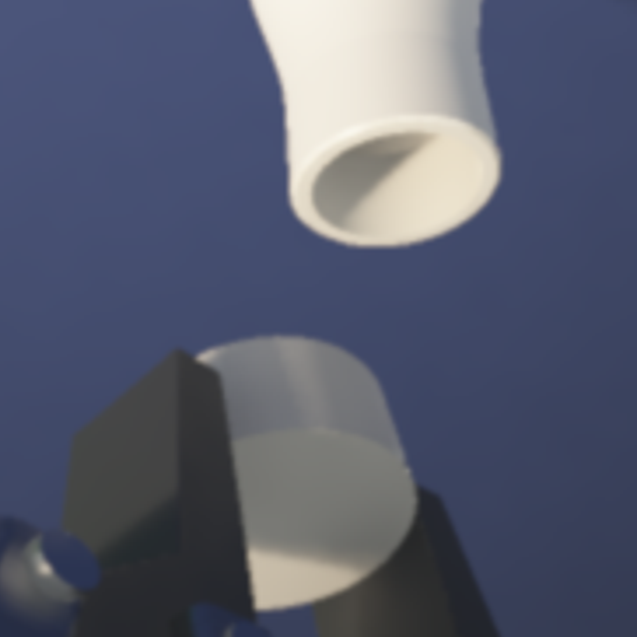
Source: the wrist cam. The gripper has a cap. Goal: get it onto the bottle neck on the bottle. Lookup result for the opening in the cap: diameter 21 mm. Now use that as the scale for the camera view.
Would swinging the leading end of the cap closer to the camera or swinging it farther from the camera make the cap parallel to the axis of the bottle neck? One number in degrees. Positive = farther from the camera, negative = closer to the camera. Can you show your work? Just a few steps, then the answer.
If it were straight, the cap would be seen about 63° from end-on
It's seen about 41° from end-on
Its tail end leans 63 - 41 = 22° closer to the camera, so its leading end points farther from the camera
=> -22
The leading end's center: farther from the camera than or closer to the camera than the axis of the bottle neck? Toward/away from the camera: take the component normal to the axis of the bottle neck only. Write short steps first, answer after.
Leading end at (261,429), bottle neck at (397,187)
Gap along the axis ≈ 15.5 mm
Pushed straight on, it lands at (260,307)
Its miss has a component of 105.1 px farther from the camera
Scale that way ≈ 5.38 px/mm
Offset = 105.1 / 5.38 = 19.5 mm
=> Farther
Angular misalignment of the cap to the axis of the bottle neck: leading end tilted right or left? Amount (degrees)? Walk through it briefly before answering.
Leading end at (261,429)
10 mm back along its center line: (273,493)
If it were straight, that would be at (260,515)
The difference has a component of 15.2 px right
At about 10.71 px/mm, that's 15.2 / 10.71 = 1.4 mm
Its tail end leans asin(1.4 / 10) = 8° that way, so its leading end points left
=> Left, 8 degrees
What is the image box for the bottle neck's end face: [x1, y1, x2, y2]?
[295, 121, 497, 245]
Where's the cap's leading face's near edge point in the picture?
(246,338)
